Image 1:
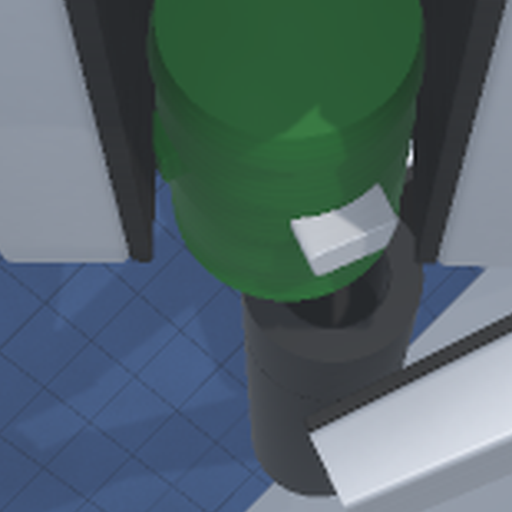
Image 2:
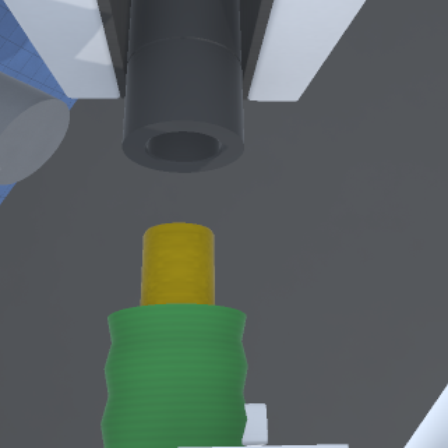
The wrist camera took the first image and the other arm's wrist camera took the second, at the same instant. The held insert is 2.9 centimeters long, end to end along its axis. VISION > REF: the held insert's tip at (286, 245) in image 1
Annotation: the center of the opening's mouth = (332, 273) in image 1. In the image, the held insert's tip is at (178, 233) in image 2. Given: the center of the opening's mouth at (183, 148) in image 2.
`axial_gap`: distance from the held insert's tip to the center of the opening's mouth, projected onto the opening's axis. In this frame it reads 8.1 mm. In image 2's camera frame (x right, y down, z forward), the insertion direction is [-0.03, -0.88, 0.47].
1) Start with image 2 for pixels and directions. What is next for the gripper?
Shift the held insert 0.34 cm toward the camera. Then push it straight in.
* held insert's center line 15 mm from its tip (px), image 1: (287, 145)
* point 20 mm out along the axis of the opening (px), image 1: (343, 151)
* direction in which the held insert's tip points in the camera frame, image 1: [-0.08, 0.32, 0.94]
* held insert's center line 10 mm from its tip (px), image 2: (177, 334)
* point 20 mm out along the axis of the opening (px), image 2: (181, 350)
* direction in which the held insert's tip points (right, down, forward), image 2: [-0.03, -0.88, 0.47]
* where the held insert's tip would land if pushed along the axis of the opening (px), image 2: (180, 162)
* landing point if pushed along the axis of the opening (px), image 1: (285, 288)
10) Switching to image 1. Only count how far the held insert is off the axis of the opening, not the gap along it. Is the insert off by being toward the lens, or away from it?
Toward the lens, 1.2 mm.
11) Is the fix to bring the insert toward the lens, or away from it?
Away from the lens, 1.2 mm.
